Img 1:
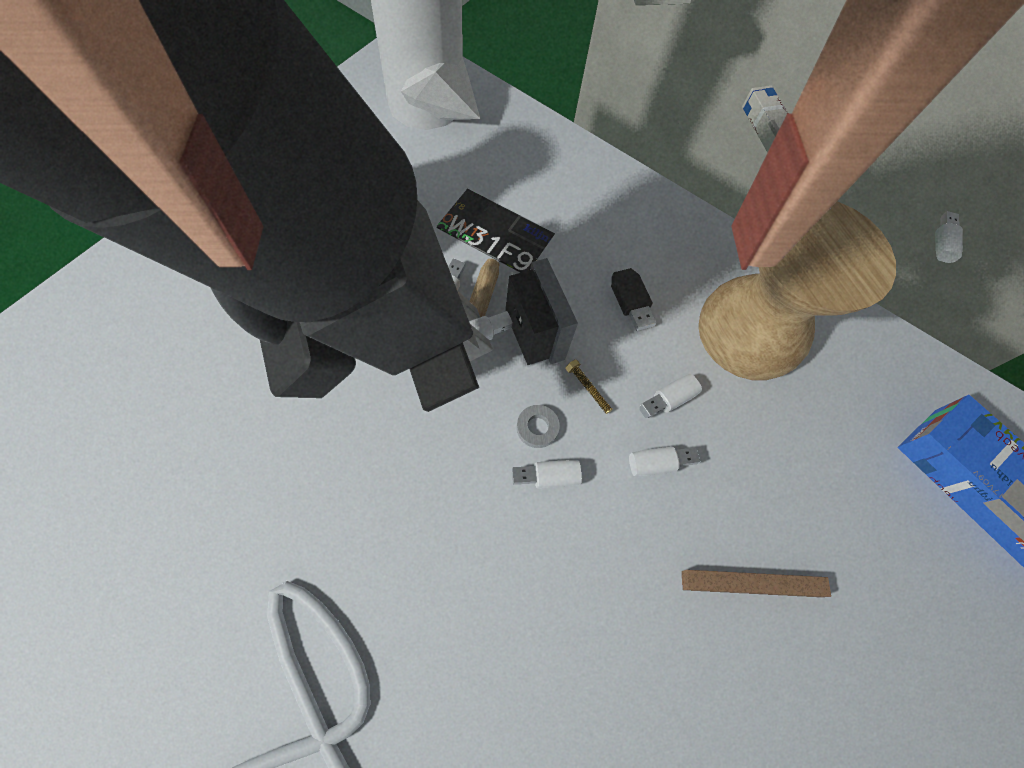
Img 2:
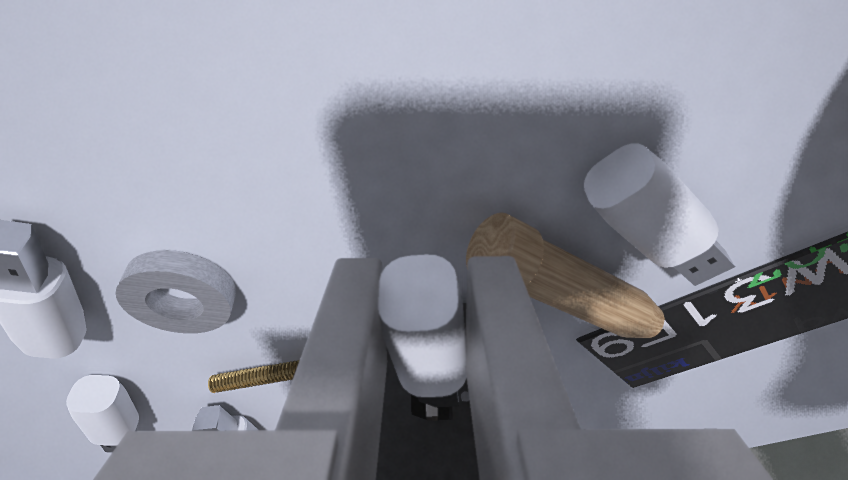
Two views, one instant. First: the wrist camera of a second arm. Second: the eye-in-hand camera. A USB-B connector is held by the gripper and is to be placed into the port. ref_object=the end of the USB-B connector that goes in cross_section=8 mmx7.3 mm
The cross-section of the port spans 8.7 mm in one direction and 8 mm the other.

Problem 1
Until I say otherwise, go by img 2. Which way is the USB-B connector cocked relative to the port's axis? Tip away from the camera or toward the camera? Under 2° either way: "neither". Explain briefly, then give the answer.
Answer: If it were straight, the USB-B connector would be seen about 26° from end-on
It's seen about 21° from end-on
Its tail end leans 26 - 21 = 5° toward the camera, so its tip points away from the camera
Final answer: away
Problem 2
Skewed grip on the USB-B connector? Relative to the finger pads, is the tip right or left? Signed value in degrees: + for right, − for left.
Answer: 5
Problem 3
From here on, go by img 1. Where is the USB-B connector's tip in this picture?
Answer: (509, 320)
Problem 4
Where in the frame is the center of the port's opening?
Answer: (519, 319)
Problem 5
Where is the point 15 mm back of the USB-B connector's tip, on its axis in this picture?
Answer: (484, 329)
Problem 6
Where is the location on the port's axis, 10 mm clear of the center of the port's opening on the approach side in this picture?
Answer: (501, 324)
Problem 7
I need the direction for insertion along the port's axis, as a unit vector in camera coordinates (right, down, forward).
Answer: [0.94, -0.30, 0.19]
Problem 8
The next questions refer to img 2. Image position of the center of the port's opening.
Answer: (431, 398)
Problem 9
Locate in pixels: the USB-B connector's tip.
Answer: (438, 386)
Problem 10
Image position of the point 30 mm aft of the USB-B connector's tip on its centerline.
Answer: (421, 308)
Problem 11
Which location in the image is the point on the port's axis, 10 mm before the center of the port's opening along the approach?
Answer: (431, 374)
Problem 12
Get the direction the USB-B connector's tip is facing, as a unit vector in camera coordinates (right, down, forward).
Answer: [0.12, 0.61, 0.78]
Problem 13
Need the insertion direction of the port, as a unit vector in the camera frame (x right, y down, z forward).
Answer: [0.02, 0.68, 0.73]
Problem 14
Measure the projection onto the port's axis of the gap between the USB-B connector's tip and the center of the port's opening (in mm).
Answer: 5.2 mm
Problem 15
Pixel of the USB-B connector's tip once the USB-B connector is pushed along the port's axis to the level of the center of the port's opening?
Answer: (438, 398)
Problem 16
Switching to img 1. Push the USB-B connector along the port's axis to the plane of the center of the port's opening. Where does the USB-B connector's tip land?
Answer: (518, 317)
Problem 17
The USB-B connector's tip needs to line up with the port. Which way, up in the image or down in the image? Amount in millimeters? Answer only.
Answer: down, 1.2 mm
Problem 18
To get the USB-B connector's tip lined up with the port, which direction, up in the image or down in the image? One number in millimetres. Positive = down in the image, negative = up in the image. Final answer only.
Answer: 1.2
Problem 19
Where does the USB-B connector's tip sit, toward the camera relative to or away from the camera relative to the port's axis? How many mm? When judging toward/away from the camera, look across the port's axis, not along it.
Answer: away, 0.6 mm
